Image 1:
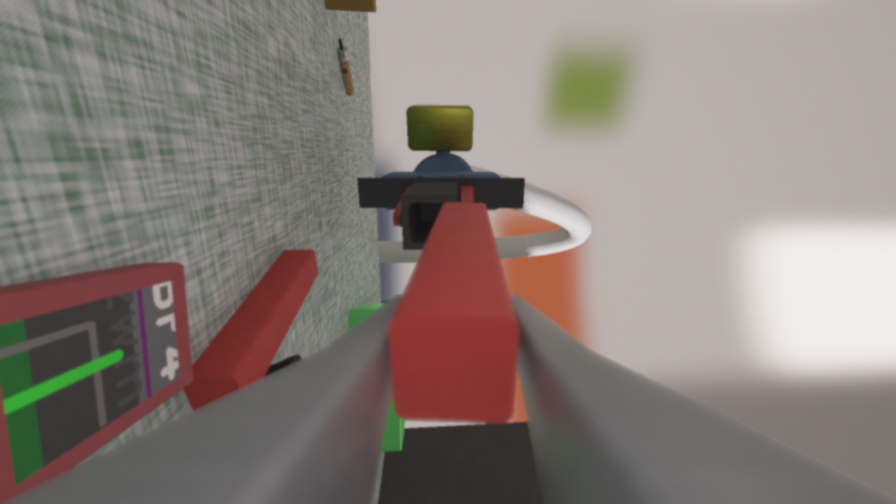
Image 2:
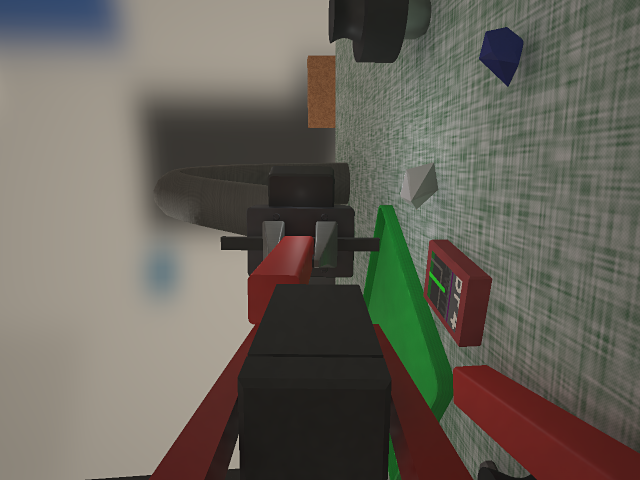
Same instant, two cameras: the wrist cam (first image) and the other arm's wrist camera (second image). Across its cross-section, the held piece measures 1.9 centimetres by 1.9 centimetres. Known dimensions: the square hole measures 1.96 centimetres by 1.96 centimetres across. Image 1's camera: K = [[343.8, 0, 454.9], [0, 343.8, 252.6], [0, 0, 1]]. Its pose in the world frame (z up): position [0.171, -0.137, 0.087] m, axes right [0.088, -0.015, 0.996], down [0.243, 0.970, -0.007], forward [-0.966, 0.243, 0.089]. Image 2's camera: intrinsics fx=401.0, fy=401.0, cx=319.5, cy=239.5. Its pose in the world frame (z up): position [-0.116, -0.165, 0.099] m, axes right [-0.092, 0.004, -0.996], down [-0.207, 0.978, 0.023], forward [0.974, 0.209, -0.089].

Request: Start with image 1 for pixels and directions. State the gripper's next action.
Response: Move the held piece 16.3 mm to the left and 2.8 mm toward the bottom of the picture. Then push it straight in.
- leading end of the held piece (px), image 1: (464, 224)
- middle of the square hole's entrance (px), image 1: (429, 223)
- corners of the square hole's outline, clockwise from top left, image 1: (408, 202), (449, 202), (449, 242), (409, 242)
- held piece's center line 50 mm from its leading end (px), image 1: (461, 262)
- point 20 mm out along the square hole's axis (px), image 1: (425, 233)
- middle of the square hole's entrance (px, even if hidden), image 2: (317, 323)
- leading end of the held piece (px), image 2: (273, 300)
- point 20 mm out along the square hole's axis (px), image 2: (318, 304)
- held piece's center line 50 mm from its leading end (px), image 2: (288, 269)
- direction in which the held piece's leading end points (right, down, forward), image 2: [-0.04, 0.15, -0.99]
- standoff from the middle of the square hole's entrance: 15.9 mm
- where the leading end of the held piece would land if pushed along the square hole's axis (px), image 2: (267, 315)
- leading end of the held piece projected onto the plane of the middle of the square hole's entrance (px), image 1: (463, 217)
